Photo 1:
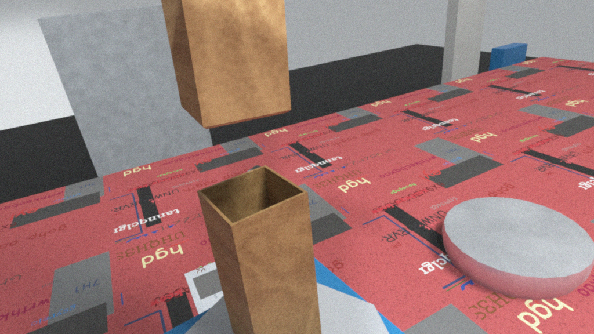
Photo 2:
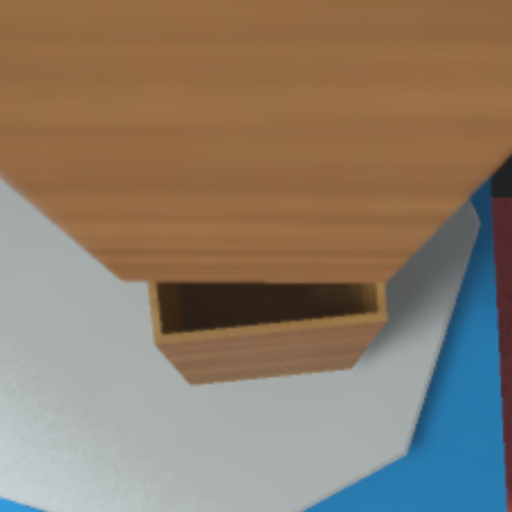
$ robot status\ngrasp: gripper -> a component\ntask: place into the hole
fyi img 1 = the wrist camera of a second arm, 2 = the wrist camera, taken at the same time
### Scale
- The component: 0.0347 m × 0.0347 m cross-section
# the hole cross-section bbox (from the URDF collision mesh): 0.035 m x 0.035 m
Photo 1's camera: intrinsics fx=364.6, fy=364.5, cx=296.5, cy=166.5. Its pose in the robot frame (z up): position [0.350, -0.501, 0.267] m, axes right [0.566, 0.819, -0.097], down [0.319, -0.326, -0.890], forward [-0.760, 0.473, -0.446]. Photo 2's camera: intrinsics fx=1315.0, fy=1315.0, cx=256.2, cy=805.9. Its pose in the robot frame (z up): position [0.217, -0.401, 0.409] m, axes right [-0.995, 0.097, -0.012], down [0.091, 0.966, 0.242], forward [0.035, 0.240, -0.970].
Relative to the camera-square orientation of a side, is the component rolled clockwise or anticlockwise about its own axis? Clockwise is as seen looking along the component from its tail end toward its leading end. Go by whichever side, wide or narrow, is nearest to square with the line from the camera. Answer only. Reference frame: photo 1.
Anticlockwise

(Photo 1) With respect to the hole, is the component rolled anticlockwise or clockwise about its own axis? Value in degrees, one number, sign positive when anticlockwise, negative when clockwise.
-6

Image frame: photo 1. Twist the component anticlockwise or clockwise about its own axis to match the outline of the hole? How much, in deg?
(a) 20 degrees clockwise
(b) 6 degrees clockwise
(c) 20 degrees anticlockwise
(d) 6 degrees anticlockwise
d

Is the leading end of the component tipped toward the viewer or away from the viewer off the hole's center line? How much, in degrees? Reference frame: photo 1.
Toward, 1 degree

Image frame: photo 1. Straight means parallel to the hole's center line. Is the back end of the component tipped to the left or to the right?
right

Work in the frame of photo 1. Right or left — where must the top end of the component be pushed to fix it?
It must be pushed to the left.

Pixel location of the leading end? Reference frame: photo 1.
(234, 110)

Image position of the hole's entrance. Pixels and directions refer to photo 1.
(250, 191)

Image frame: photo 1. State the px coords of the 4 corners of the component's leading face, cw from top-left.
(185, 109), (255, 96), (287, 112), (206, 129)

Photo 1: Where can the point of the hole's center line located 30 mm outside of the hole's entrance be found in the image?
(239, 130)

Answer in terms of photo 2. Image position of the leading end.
(254, 138)

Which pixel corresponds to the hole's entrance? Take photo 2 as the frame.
(259, 206)

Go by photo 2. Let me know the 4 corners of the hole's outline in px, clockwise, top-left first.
(135, 97), (361, 72), (378, 312), (161, 335)

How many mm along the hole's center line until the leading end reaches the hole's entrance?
39 mm

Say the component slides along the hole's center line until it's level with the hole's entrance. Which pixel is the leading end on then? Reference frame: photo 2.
(257, 200)

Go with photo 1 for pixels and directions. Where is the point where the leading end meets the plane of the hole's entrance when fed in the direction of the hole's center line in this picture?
(248, 192)
